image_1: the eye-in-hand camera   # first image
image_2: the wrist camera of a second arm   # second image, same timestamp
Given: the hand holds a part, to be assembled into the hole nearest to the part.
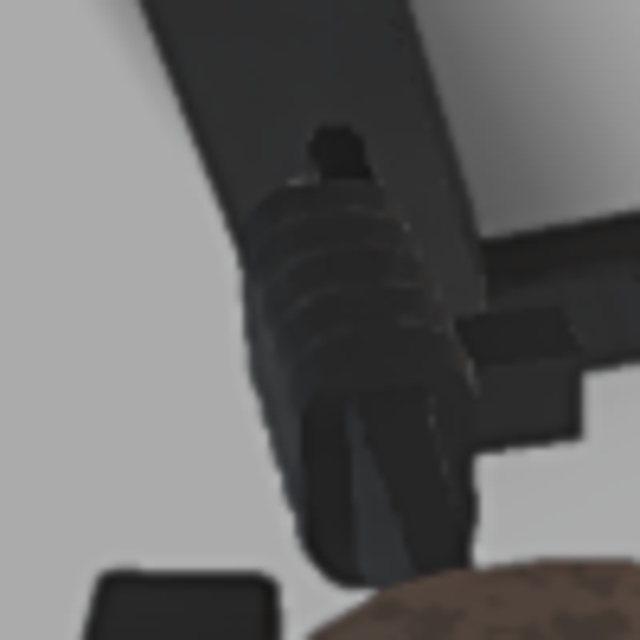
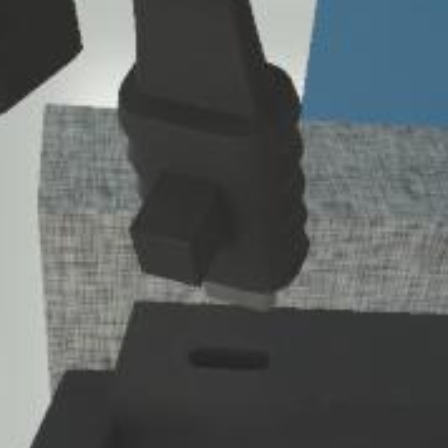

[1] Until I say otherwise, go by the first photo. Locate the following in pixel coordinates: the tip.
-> [304, 240]
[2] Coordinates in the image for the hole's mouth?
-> [350, 191]
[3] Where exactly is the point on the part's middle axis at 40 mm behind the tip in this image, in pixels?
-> [439, 612]
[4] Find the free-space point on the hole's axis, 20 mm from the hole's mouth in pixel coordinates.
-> [360, 358]
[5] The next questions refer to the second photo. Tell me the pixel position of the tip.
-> [239, 294]
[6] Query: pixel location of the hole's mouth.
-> [230, 356]
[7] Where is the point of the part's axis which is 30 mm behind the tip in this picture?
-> [202, 67]
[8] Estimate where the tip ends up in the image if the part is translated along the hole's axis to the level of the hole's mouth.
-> [244, 339]
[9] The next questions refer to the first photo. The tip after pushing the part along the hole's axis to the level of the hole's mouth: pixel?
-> [303, 185]
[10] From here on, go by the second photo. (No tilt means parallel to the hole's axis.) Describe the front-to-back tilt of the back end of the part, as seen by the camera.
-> Leaning toward the camera
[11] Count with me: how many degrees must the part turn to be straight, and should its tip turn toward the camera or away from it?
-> 9 degrees, toward the camera.
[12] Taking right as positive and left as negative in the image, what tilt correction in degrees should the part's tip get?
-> -2°
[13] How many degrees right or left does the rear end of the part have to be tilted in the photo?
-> 2° right.
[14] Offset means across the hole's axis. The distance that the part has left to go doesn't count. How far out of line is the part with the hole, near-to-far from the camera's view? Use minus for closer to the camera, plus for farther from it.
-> +2.4 mm
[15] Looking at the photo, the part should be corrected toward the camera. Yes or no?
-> Yes
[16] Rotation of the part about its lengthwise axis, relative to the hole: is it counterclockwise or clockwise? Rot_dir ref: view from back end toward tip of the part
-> clockwise
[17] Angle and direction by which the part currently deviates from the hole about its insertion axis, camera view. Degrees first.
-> 15° clockwise
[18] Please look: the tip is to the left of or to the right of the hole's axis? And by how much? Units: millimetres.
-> right, 1.9 mm
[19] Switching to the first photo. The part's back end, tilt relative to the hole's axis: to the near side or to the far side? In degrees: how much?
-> near side, 2 degrees
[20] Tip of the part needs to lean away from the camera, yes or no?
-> No
